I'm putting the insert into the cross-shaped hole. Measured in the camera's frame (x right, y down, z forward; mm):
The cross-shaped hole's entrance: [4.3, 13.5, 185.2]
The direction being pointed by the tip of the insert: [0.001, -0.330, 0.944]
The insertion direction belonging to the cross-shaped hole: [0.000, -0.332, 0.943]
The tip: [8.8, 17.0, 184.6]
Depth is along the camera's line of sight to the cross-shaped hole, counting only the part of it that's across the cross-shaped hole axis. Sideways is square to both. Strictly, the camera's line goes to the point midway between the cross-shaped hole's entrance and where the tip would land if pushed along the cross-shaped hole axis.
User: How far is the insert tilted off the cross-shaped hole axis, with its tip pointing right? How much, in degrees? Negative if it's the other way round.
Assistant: 0
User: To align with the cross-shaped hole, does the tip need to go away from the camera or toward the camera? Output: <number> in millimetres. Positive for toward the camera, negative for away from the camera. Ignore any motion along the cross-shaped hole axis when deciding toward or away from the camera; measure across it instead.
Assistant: 3.5
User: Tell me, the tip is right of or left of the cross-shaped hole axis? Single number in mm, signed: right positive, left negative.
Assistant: 4.2
